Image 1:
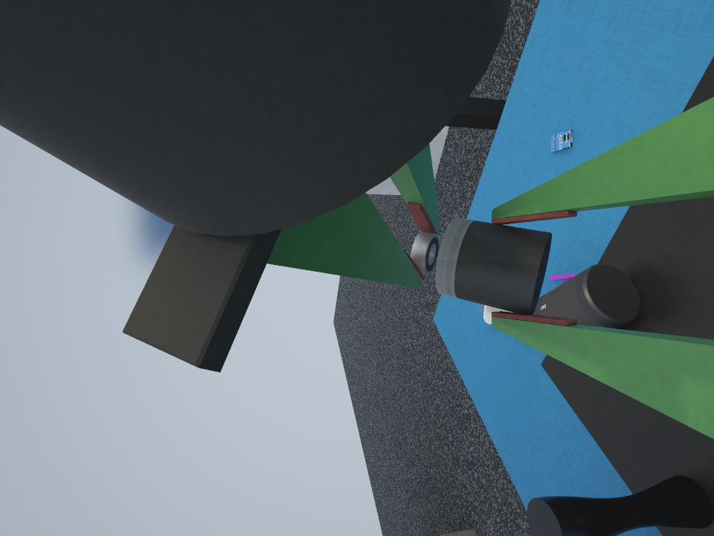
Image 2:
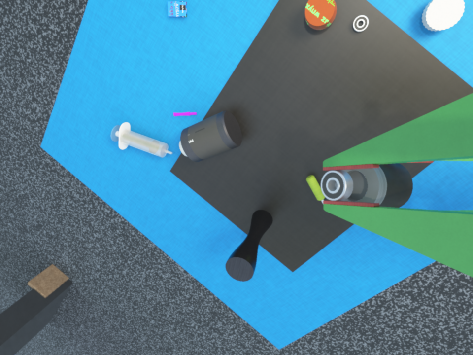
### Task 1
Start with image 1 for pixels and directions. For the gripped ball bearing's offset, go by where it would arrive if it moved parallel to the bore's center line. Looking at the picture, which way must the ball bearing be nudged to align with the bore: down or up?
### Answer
Up

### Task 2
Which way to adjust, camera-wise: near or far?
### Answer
Near.

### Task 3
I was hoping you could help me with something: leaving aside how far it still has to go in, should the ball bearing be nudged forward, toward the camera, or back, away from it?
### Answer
forward

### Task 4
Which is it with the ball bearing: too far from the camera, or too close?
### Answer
Too far from the camera, 2.4 mm.
